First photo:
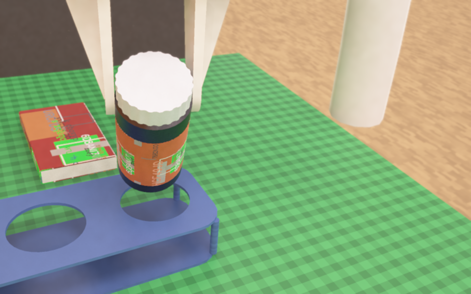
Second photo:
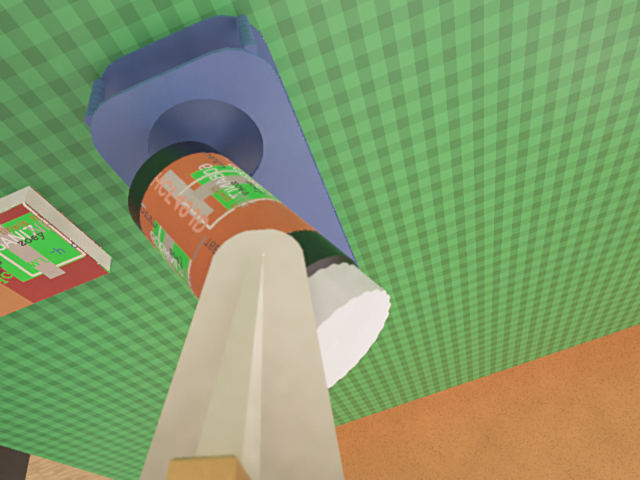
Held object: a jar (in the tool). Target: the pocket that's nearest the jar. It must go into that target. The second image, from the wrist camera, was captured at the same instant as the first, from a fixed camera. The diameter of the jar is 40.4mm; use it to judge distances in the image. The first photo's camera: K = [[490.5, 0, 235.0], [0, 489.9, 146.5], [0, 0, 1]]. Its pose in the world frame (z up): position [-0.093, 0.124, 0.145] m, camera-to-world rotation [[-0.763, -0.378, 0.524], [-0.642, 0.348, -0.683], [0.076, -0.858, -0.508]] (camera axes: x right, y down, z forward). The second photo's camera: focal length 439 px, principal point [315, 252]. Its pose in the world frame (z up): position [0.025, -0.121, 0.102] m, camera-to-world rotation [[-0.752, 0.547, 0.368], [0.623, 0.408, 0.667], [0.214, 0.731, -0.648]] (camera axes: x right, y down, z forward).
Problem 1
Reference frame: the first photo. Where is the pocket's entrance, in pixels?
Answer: [155, 199]
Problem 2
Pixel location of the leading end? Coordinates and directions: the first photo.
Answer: [150, 165]
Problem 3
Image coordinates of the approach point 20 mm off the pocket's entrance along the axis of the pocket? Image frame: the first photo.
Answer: [155, 173]
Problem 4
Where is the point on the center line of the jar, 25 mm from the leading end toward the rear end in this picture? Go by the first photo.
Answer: [151, 145]
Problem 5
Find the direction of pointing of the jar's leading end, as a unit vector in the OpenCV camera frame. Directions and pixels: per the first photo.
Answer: [-0.17, 0.51, 0.84]
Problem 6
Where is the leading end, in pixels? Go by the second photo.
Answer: [179, 189]
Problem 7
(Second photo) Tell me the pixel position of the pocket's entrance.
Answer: [207, 150]
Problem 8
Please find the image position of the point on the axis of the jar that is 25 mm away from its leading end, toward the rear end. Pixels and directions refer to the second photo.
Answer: [215, 224]
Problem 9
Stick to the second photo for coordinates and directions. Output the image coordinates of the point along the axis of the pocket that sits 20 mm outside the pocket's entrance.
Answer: [210, 182]
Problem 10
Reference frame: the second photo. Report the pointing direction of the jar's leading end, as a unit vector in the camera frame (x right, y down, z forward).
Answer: [-0.65, -0.55, 0.52]
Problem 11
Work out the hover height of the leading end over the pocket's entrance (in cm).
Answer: 1.8 cm
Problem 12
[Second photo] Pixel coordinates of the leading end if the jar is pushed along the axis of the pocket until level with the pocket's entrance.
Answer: [179, 160]
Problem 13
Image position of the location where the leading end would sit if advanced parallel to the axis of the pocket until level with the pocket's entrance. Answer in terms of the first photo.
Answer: [150, 188]
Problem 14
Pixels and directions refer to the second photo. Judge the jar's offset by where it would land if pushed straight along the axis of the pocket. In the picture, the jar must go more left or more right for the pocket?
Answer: More right
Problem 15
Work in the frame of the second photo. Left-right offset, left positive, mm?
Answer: 11 mm
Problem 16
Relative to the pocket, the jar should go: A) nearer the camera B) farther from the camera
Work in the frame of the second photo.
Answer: A
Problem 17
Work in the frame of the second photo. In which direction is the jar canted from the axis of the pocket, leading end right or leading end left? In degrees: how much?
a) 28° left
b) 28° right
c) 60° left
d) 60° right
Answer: a
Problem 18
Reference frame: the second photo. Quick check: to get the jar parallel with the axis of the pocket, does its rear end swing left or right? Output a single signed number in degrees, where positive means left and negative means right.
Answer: 28
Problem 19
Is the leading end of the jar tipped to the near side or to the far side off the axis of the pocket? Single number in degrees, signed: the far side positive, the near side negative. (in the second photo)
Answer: 6
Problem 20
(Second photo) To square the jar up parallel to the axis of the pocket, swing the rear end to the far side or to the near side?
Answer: Far side
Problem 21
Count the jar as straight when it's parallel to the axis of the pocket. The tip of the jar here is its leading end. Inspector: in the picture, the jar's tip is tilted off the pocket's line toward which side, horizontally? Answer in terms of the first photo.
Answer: Left
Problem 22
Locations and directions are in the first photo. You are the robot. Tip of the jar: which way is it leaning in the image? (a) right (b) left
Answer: b
